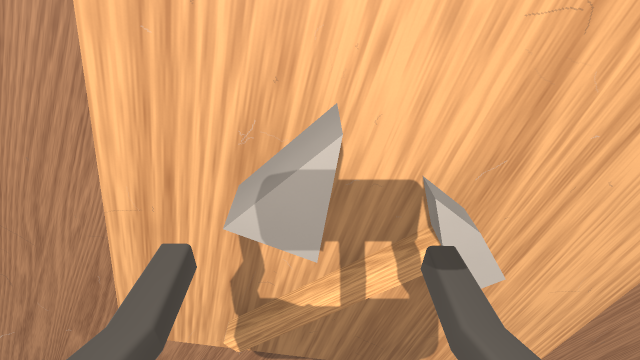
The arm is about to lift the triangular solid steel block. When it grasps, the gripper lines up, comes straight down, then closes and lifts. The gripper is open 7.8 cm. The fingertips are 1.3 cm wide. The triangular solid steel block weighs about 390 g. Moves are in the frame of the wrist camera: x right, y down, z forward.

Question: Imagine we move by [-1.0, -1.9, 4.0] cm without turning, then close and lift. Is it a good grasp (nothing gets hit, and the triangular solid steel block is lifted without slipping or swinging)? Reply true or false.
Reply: true

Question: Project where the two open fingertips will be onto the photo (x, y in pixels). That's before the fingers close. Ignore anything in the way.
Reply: [207, 194] and [374, 197]

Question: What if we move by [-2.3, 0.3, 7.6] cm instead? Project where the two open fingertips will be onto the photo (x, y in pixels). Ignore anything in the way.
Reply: [207, 229] and [340, 231]

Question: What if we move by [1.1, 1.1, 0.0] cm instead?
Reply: [226, 290] and [454, 291]

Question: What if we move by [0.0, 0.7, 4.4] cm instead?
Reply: [231, 247] and [392, 249]

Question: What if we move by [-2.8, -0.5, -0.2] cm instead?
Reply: [109, 243] and [343, 245]

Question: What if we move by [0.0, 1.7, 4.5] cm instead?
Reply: [232, 267] and [392, 269]

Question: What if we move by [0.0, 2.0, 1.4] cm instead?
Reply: [209, 299] and [411, 300]

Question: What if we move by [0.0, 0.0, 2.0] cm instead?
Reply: [214, 244] and [406, 246]
